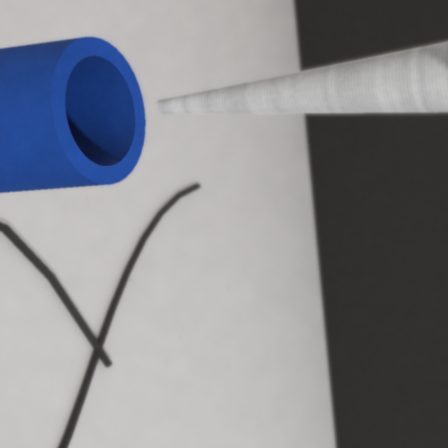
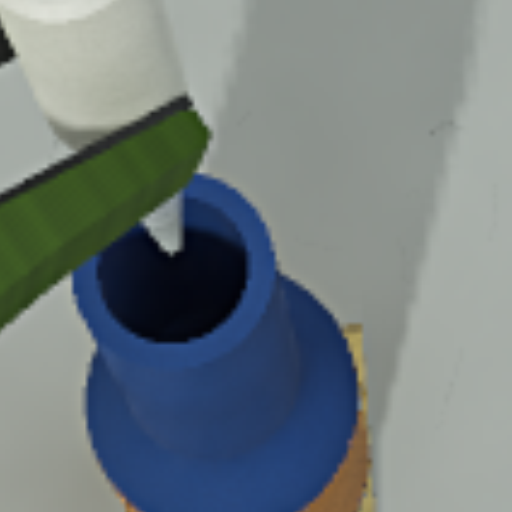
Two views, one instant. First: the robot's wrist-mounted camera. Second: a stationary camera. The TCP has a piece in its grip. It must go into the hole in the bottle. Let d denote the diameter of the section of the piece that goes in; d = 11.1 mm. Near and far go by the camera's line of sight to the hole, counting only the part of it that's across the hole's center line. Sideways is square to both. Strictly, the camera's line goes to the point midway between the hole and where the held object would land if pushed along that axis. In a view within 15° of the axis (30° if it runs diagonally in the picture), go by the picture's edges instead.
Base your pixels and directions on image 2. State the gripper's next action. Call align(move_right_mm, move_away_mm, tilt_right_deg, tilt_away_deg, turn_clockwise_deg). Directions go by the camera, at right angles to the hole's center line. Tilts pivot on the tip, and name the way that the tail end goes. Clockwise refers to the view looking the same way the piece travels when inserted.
align(-0.8, -0.2, 0, 0, 0)
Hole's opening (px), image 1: [102, 111]
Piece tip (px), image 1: [160, 107]
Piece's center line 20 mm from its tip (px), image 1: [280, 94]
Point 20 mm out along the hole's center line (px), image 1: [217, 99]
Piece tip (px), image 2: [171, 242]
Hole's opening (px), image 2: [173, 268]
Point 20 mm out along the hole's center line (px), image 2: [155, 222]
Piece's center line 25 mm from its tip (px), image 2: [148, 180]
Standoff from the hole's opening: 9.7 mm
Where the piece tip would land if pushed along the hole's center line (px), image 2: [179, 264]
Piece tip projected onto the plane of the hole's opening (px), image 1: [105, 112]
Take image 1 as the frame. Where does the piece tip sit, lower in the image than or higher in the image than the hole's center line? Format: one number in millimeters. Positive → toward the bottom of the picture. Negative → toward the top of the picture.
0.3
